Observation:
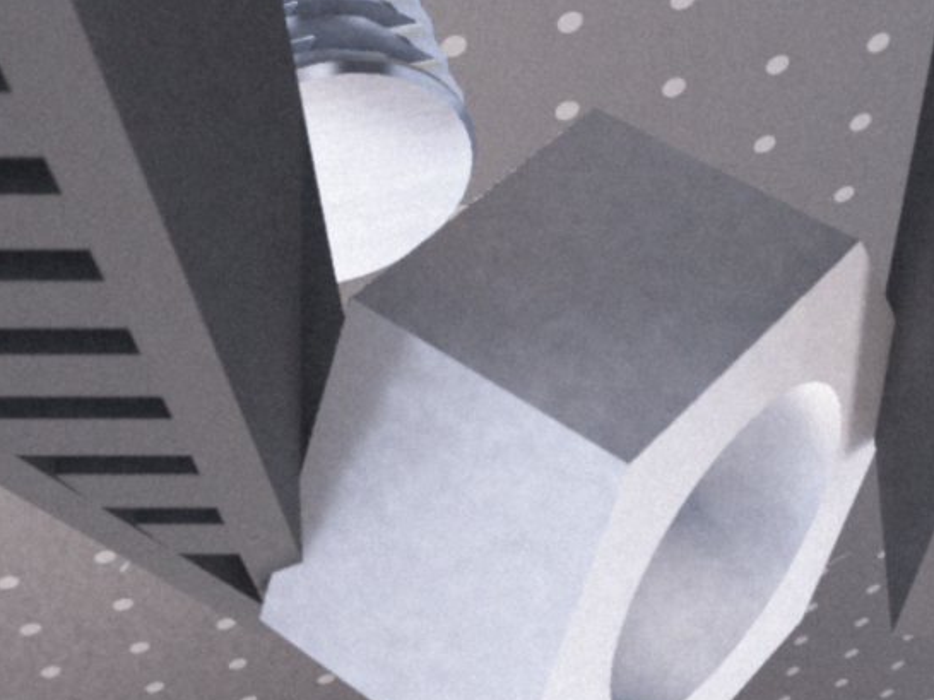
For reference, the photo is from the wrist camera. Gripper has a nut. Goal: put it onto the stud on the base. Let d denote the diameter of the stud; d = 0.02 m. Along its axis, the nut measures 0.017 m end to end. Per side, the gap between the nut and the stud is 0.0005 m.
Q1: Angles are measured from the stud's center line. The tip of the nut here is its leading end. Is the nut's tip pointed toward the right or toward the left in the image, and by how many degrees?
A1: Toward the left, 33°
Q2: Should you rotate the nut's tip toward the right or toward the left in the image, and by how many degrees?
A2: Toward the right, 33°
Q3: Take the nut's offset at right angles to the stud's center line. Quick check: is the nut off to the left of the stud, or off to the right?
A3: It's off to the right.
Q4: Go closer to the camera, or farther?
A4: Closer.
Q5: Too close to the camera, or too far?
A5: Too far.
